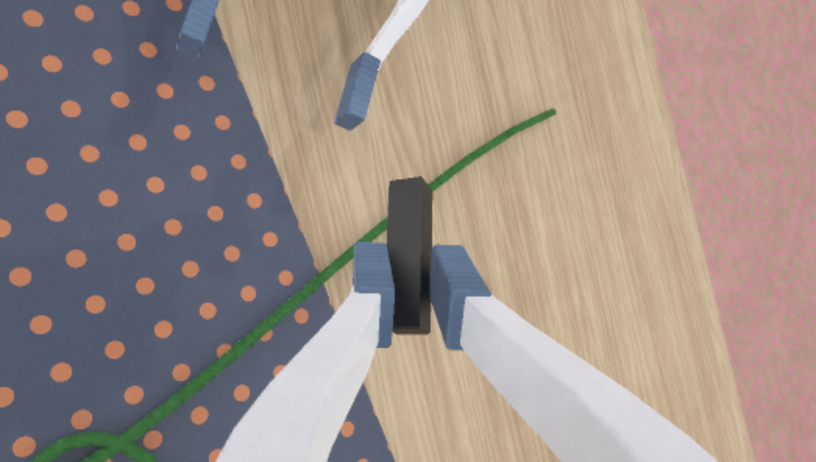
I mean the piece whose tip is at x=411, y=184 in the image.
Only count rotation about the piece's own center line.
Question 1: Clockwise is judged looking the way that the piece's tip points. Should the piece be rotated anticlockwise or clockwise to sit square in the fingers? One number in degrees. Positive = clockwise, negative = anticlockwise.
26

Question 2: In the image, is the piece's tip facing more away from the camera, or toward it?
away
